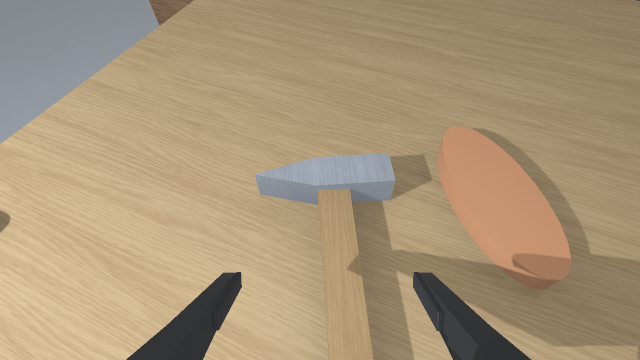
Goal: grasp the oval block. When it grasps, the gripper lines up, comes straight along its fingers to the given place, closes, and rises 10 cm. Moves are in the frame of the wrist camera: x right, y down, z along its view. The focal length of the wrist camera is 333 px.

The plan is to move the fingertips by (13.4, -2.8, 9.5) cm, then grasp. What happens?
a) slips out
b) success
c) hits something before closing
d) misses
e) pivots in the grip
b

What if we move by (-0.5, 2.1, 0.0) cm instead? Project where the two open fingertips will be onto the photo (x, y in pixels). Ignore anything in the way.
(231, 322) and (402, 322)

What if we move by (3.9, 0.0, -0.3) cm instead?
(319, 281) and (495, 281)
